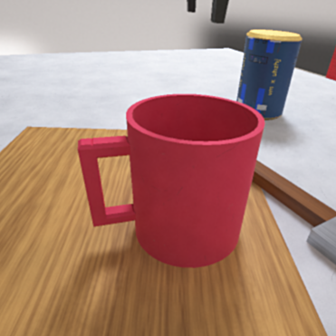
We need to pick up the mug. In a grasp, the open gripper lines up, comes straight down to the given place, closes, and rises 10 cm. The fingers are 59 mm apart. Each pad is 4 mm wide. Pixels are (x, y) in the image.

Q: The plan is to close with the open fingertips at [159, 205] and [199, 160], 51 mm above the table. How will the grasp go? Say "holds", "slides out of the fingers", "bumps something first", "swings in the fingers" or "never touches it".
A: holds
